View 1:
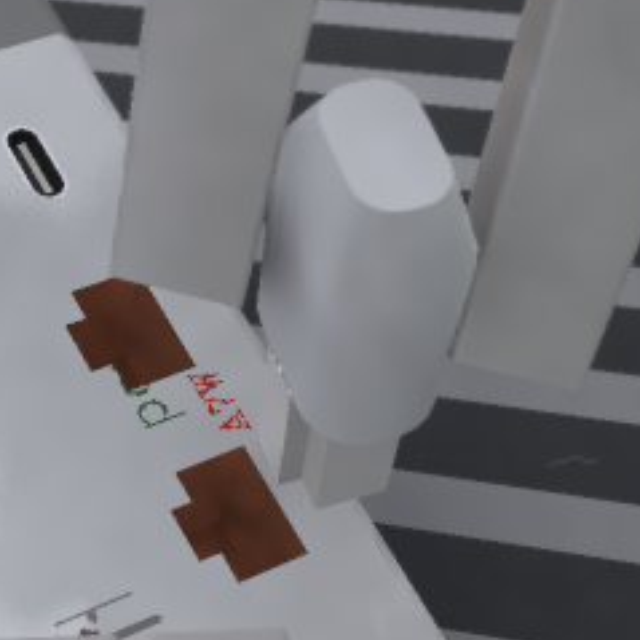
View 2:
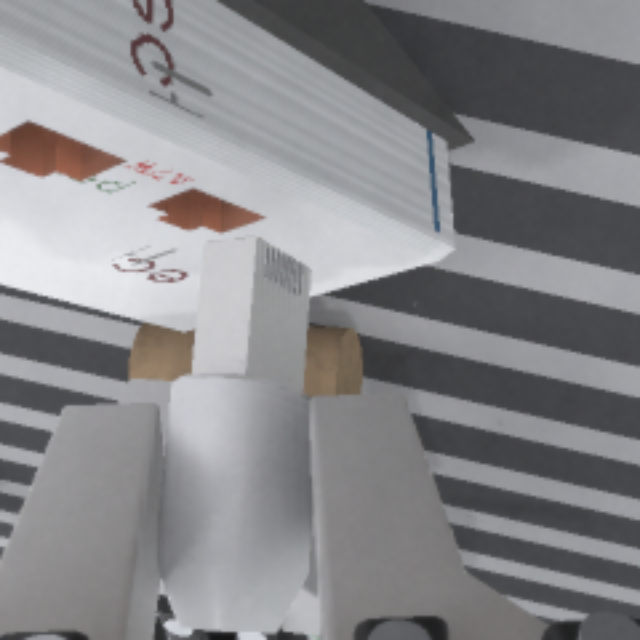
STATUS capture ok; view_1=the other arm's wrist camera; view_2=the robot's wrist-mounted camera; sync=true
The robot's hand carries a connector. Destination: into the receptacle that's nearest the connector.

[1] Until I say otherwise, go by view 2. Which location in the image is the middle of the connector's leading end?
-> (259, 254)
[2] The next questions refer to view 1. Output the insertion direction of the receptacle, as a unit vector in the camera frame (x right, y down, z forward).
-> [-0.15, 0.45, 0.88]
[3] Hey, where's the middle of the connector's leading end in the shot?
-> (326, 446)
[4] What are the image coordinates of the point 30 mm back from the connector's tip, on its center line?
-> (367, 232)
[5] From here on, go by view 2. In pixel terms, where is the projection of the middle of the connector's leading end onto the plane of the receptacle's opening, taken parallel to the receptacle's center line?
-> (257, 194)
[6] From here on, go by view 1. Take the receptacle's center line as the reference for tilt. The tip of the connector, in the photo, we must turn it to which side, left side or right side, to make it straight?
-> left
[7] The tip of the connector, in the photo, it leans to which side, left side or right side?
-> right
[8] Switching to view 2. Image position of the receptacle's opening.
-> (208, 211)
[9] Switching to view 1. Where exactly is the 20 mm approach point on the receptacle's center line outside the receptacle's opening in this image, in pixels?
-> (281, 394)
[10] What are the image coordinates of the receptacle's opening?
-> (241, 512)
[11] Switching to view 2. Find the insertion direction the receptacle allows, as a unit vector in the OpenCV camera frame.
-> [-0.04, -0.96, 0.27]
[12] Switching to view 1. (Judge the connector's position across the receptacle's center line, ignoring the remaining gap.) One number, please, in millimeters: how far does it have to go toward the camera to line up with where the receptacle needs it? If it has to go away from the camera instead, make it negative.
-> +5.3 mm
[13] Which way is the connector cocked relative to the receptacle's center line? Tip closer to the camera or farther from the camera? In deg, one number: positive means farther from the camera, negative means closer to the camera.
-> +2
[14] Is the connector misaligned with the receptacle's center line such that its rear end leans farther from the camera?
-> No
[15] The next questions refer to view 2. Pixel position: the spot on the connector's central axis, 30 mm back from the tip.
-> (236, 535)
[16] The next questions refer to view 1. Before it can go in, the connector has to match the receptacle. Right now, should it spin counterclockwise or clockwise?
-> counterclockwise
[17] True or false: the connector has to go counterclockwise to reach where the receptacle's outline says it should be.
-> True.
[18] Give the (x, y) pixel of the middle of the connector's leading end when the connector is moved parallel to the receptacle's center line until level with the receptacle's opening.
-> (310, 485)
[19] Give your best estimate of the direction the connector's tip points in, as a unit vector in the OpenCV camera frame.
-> [-0.04, 0.45, 0.89]
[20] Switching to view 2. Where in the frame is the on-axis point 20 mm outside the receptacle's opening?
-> (211, 382)
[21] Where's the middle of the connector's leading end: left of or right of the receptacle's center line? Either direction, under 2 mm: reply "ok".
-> Right
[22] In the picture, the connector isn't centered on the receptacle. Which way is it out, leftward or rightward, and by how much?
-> Rightward, 5.5 mm
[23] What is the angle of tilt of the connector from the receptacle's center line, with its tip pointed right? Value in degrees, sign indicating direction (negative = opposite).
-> +6
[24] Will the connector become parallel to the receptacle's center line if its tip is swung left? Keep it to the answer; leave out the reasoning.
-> Yes
